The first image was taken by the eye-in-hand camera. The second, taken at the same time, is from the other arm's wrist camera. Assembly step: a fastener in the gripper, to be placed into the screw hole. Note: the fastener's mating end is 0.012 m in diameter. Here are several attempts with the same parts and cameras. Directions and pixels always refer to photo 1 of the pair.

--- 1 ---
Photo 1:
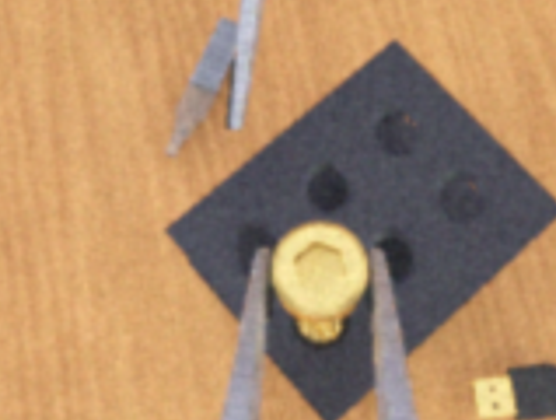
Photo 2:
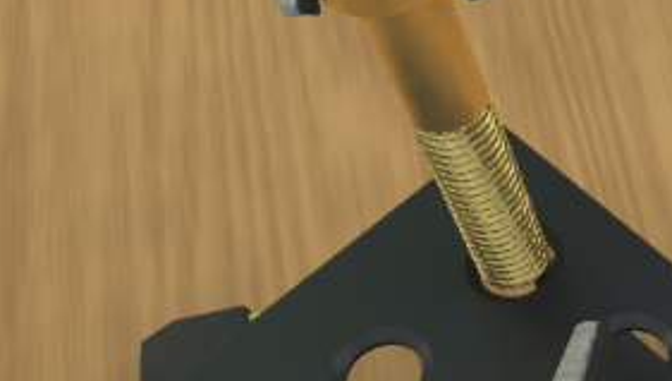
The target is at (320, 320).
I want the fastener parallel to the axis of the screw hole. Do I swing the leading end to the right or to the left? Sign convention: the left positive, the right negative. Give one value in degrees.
0
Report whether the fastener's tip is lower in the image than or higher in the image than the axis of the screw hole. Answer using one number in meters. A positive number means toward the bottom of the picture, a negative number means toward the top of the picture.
0.000
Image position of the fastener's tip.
(320, 320)
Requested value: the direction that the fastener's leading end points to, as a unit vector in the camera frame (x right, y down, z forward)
[0.01, 0.28, 0.96]

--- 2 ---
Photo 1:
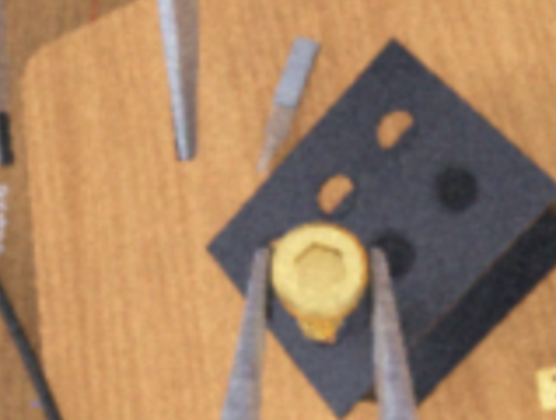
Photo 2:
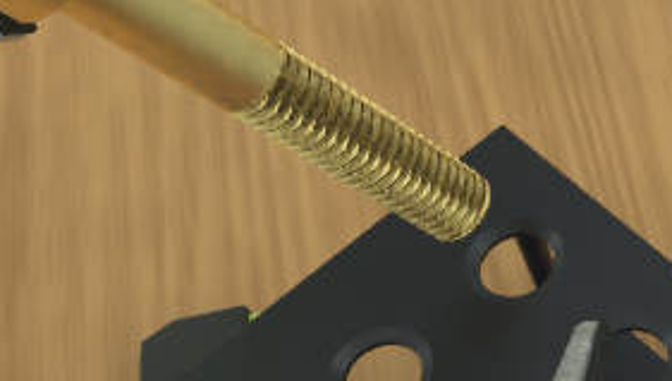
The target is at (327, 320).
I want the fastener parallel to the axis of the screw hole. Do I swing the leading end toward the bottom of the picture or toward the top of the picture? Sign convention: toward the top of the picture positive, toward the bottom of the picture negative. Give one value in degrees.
7
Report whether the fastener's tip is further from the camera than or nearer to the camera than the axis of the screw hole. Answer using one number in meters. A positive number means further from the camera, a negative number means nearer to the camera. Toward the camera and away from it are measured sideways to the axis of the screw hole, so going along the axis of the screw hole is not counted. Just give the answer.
-0.005
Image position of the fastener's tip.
(319, 318)
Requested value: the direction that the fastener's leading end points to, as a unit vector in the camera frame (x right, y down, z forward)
[0.01, 0.28, 0.96]

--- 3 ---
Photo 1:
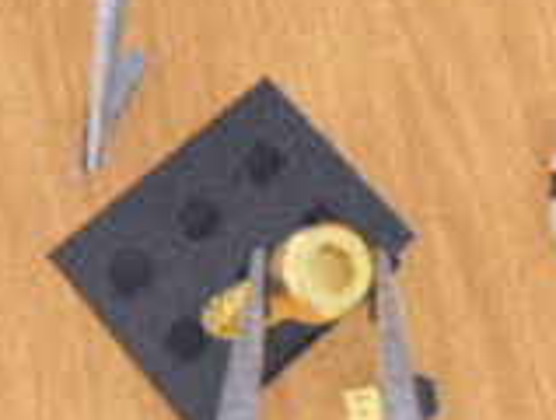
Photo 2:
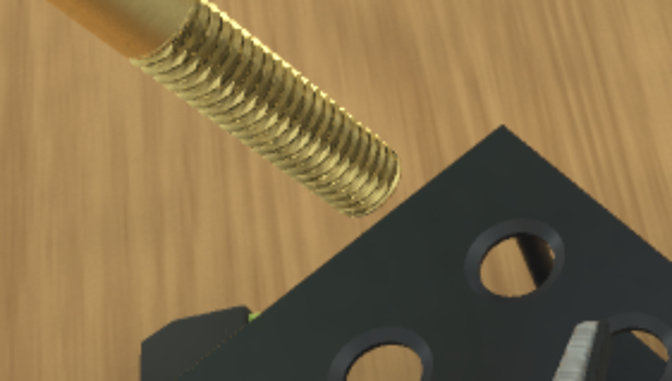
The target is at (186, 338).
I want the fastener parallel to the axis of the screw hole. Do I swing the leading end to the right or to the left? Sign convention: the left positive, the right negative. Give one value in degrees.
-21
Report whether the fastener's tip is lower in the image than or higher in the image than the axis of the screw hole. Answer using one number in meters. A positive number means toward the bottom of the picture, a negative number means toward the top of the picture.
-0.003
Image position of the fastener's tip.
(223, 318)
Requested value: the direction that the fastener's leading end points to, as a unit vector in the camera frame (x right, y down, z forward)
[-0.35, 0.26, 0.90]

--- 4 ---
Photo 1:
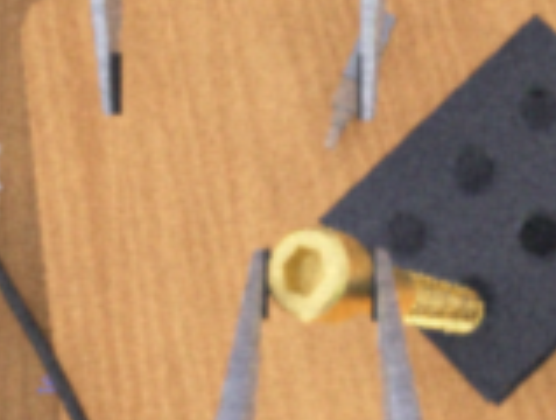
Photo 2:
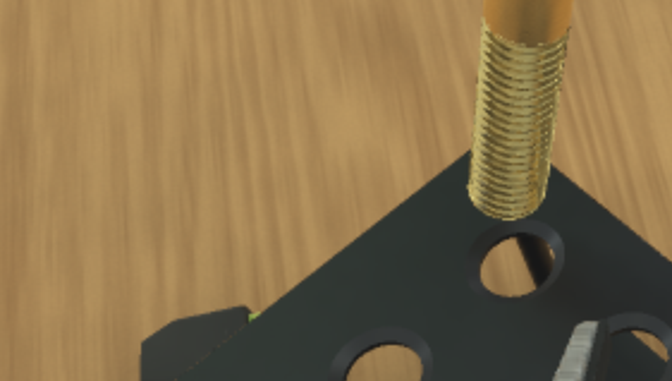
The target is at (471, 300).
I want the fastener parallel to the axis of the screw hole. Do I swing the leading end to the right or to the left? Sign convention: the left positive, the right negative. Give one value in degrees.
17
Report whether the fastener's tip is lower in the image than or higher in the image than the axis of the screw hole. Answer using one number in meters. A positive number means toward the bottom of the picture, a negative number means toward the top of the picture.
0.004
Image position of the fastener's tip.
(462, 310)
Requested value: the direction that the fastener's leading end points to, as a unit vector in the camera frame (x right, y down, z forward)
[0.52, 0.22, 0.82]

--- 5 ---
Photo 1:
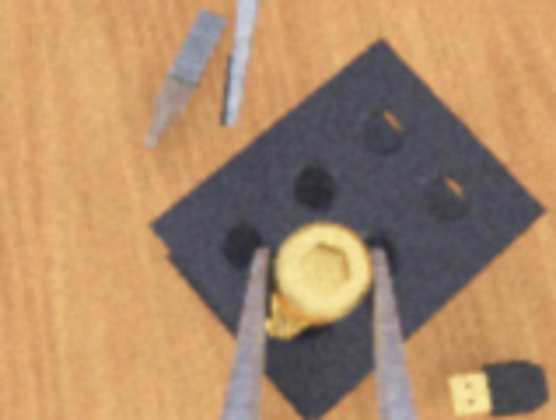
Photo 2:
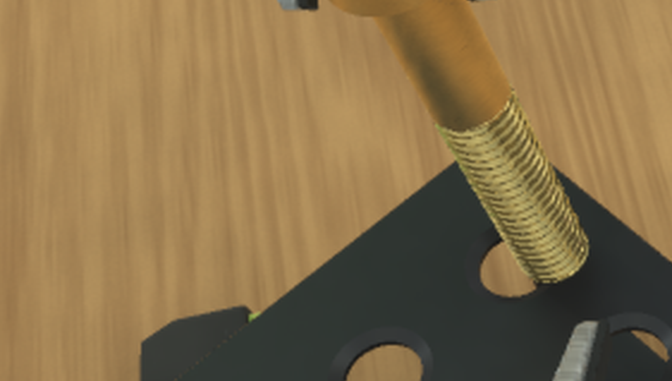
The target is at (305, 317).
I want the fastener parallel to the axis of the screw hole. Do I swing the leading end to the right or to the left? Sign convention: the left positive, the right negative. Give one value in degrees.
-5
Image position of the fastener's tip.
(282, 317)
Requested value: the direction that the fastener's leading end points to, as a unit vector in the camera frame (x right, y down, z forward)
[-0.14, 0.27, 0.95]

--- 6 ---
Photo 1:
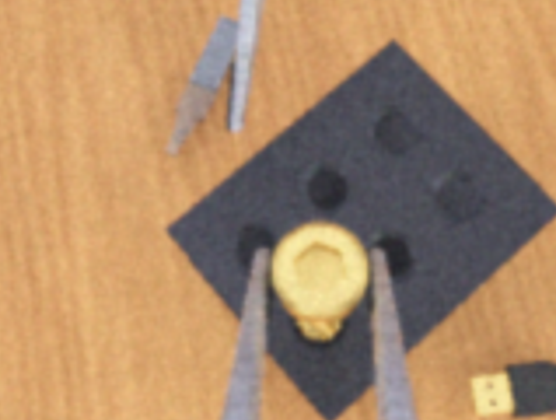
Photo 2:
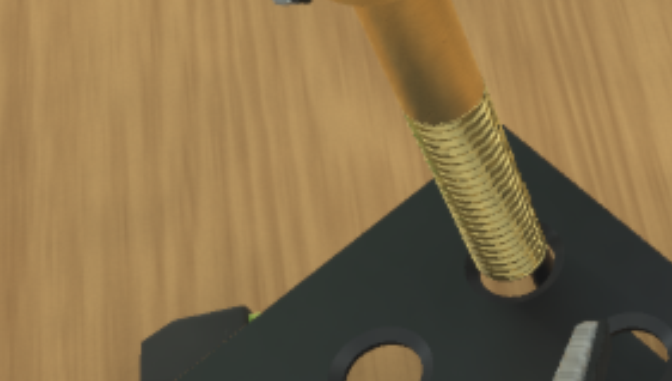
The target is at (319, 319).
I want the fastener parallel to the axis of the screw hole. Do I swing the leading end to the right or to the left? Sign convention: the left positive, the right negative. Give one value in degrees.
0
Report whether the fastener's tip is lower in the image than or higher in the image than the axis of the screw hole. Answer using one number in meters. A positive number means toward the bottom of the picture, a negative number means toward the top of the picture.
0.000
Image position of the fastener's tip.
(319, 318)
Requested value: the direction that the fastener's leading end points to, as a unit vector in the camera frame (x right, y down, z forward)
[0.01, 0.28, 0.96]
